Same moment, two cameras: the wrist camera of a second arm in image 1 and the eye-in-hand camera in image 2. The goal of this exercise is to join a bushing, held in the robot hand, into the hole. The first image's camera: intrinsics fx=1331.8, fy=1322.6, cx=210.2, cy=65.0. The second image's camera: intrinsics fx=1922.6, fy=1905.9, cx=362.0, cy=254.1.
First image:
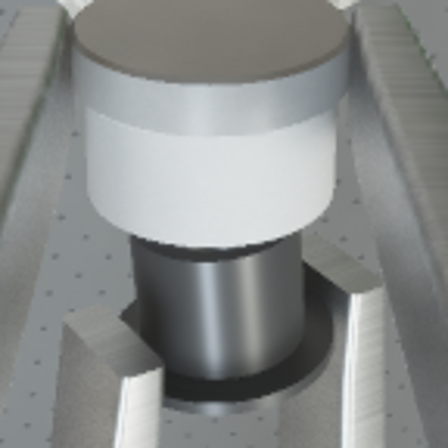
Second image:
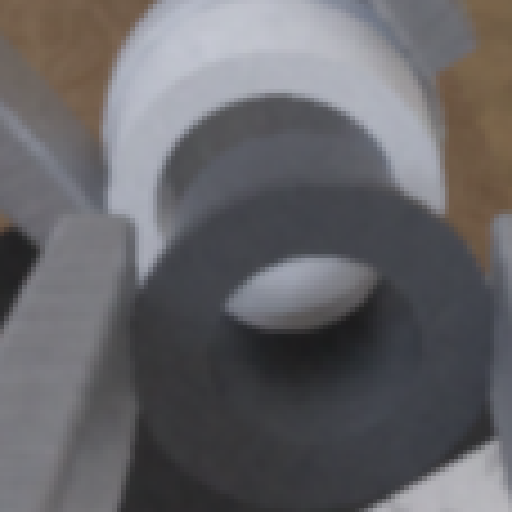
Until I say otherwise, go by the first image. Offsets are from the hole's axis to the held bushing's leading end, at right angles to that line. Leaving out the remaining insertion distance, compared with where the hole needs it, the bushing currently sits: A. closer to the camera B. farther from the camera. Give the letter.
B
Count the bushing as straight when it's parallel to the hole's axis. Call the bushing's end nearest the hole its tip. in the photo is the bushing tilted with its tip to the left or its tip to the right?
left
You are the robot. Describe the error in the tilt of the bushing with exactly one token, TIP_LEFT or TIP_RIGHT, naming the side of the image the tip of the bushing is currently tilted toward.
TIP_LEFT
